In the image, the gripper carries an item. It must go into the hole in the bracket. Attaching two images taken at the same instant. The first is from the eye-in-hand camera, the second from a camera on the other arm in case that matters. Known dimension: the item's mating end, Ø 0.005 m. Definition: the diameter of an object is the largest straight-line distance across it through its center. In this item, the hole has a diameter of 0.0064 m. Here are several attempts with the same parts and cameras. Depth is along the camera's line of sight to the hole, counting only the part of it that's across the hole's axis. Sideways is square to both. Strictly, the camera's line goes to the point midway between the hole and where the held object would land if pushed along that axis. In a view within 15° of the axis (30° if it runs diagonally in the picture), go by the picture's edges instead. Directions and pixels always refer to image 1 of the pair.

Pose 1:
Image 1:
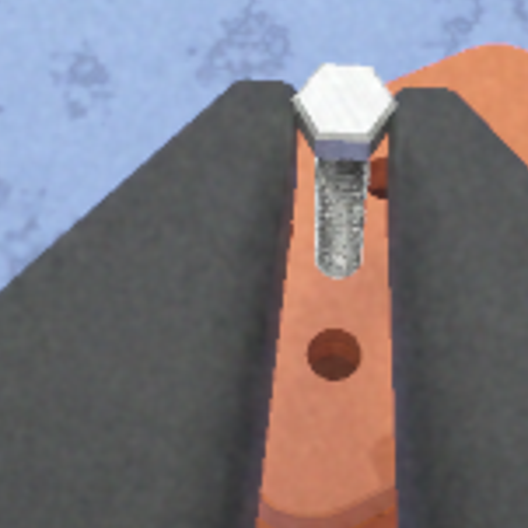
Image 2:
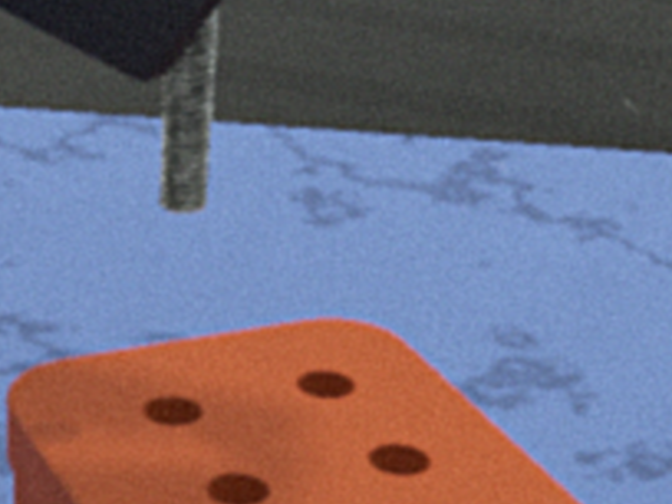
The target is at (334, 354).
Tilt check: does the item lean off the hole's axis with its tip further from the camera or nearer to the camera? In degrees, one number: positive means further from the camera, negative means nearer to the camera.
0

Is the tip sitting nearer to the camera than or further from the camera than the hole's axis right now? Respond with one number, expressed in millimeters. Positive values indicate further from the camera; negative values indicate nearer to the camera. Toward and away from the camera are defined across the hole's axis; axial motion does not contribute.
0.0

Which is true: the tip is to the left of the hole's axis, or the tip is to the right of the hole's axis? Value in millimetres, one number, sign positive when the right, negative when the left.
0.0

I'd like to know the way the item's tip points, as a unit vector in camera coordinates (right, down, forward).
[-0.01, 0.65, 0.76]

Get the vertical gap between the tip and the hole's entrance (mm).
23.4

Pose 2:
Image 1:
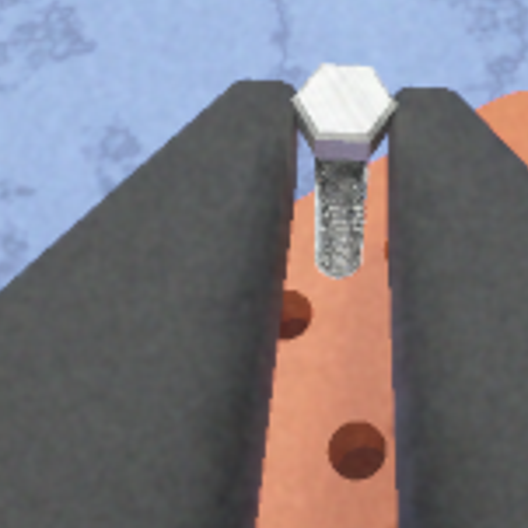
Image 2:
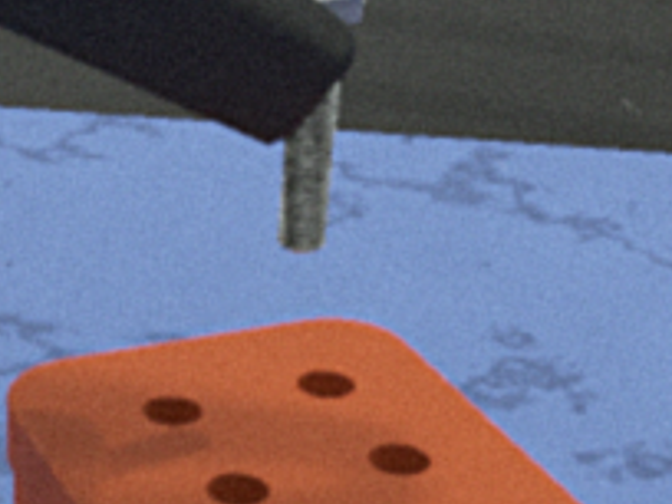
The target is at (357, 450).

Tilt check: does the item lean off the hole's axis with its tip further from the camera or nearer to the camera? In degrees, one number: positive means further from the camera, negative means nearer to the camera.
2

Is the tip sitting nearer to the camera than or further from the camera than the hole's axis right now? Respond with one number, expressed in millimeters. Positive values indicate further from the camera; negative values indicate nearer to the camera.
11.6

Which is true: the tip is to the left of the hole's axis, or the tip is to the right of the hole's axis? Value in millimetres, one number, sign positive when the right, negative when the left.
3.1

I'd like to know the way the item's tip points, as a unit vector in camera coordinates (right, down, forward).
[-0.01, 0.65, 0.76]

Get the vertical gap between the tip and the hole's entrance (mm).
20.5

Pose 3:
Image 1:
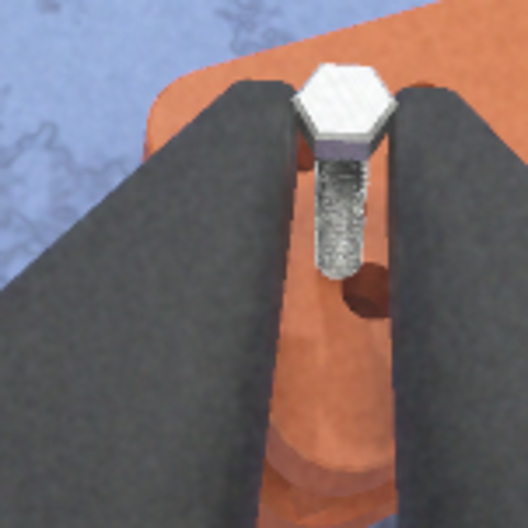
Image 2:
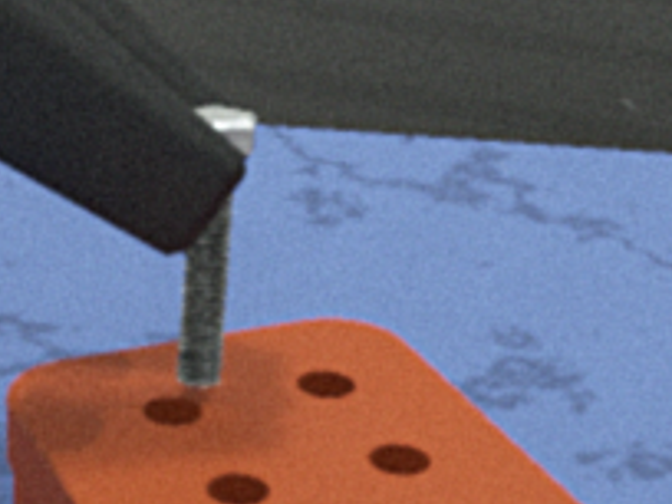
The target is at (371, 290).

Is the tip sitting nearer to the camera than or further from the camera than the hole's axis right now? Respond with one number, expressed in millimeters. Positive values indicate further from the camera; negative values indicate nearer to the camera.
0.7

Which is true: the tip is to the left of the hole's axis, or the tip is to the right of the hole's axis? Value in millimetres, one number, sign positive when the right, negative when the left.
-4.5

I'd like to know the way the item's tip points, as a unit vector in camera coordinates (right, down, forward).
[-0.01, 0.65, 0.76]

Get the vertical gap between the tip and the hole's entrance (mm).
1.8

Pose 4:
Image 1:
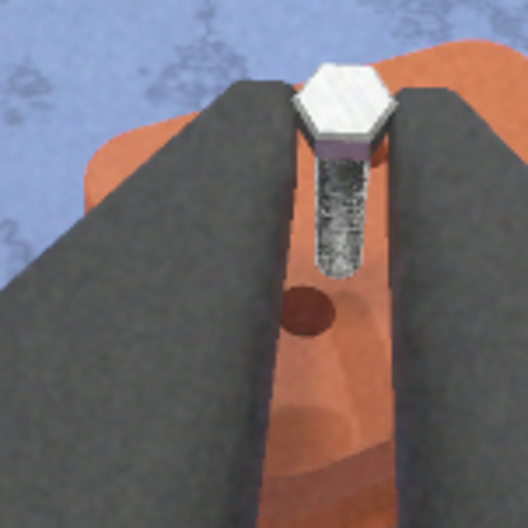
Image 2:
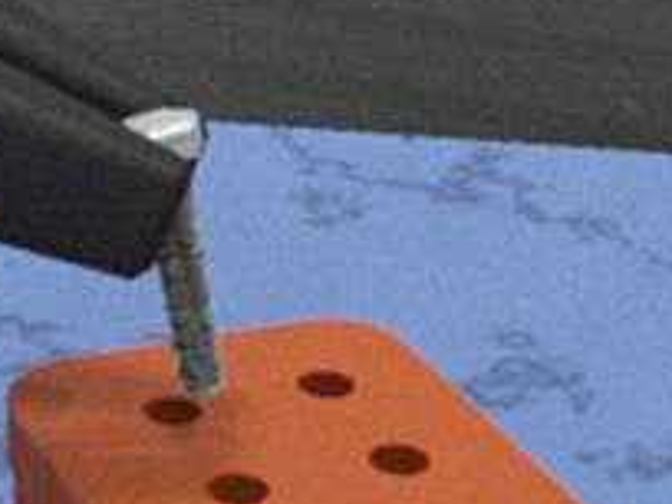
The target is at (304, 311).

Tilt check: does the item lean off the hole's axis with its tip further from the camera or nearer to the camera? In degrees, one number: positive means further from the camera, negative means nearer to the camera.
13

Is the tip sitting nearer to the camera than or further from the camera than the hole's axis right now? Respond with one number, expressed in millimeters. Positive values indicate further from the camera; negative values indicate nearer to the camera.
3.5

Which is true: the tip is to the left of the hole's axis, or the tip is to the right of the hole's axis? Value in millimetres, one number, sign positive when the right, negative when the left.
2.6

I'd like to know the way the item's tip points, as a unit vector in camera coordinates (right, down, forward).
[-0.01, 0.65, 0.76]

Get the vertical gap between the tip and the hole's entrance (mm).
4.7
